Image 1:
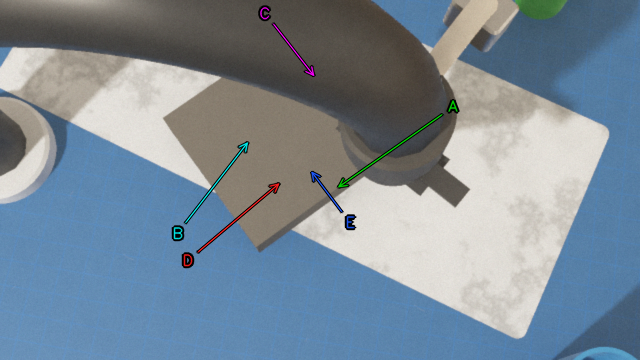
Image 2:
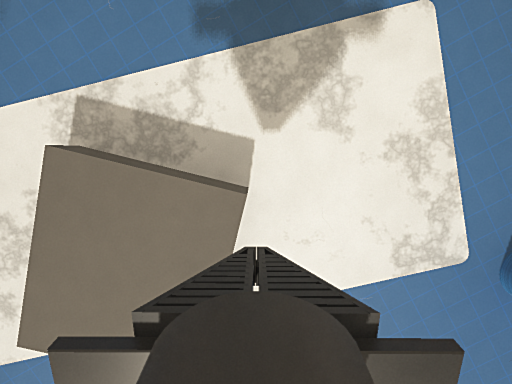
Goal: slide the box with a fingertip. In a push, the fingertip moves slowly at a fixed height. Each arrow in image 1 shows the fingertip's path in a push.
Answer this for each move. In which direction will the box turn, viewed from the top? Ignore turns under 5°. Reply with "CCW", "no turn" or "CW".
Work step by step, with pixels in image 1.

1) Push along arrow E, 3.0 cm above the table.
Center of mass: (282, 135)
Path: (341, 211) to (312, 172)
The line of the push goes through the center of mass.
That leaves almost no lever to turn it.
Answer: no turn
